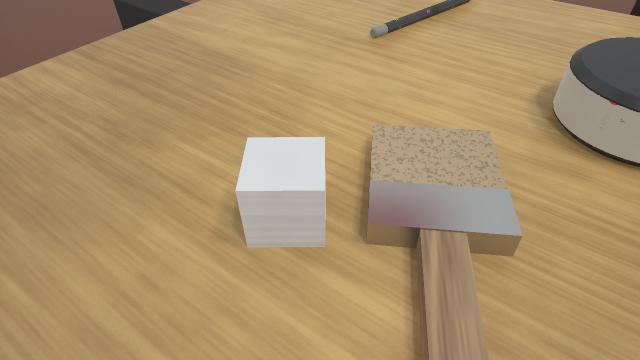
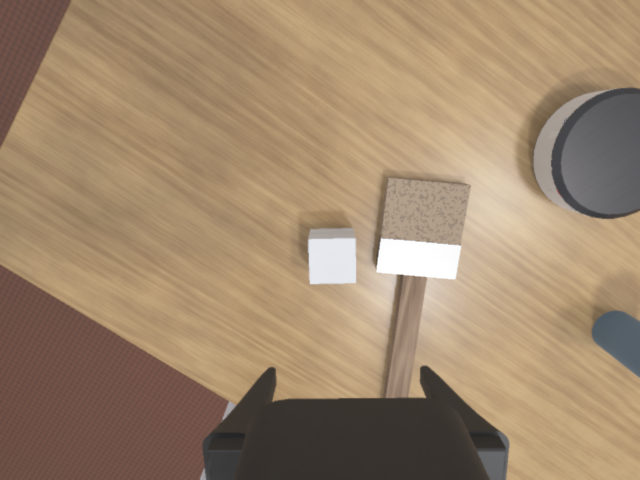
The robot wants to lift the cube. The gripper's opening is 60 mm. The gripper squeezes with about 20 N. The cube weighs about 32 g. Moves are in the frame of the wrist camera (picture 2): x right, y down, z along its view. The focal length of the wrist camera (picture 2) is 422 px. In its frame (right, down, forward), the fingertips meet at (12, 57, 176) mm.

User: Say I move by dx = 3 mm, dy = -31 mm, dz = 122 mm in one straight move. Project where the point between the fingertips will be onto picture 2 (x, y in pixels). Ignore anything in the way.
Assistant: (340, 276)

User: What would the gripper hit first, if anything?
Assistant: Nothing

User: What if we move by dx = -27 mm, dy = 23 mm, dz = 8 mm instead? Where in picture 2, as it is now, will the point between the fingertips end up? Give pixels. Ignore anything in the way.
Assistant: (283, 422)

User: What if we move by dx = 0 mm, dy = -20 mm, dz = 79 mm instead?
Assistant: (339, 299)

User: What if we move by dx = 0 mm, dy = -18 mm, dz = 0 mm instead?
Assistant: (347, 332)

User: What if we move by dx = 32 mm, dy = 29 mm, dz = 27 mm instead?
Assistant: (411, 418)

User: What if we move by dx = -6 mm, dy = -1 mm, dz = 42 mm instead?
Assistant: (331, 348)

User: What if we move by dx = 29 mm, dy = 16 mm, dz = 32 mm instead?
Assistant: (401, 387)

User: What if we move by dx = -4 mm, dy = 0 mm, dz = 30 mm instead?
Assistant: (336, 355)

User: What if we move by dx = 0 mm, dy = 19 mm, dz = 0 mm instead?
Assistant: (347, 419)
